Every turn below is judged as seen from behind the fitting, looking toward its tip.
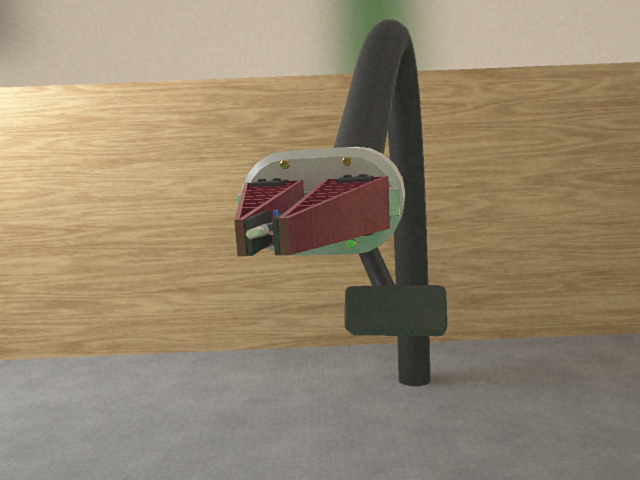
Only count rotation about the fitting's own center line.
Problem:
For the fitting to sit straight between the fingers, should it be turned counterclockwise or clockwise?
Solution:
counterclockwise
